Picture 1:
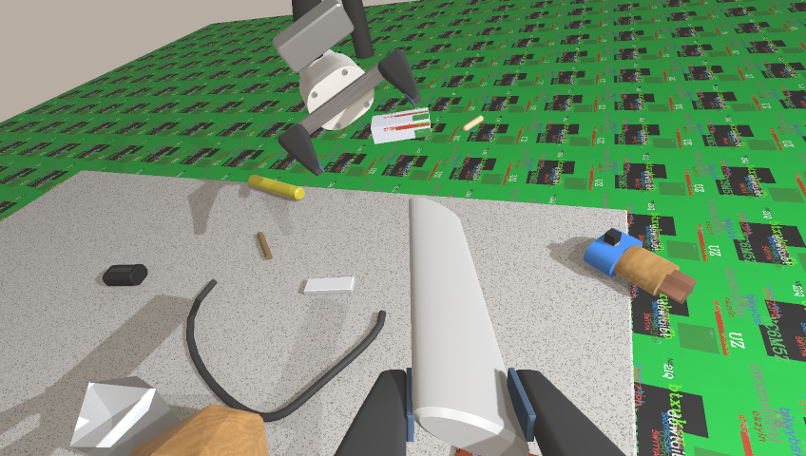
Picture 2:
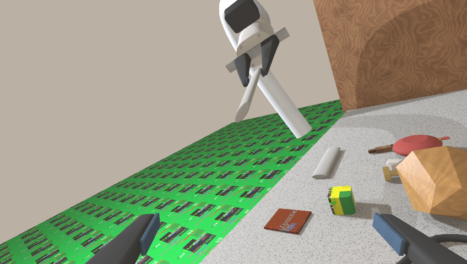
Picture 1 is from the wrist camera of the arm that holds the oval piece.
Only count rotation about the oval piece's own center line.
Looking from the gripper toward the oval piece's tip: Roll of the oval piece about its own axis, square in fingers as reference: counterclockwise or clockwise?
Clockwise
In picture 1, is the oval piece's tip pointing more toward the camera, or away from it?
Away
